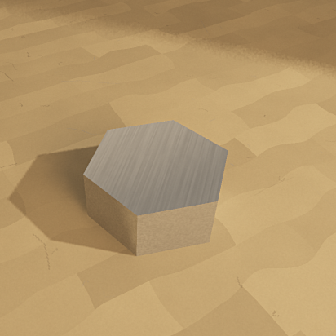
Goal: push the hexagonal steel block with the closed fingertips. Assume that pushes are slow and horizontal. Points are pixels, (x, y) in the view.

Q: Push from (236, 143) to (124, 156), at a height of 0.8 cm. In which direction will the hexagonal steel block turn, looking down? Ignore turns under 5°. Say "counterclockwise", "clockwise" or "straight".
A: counterclockwise
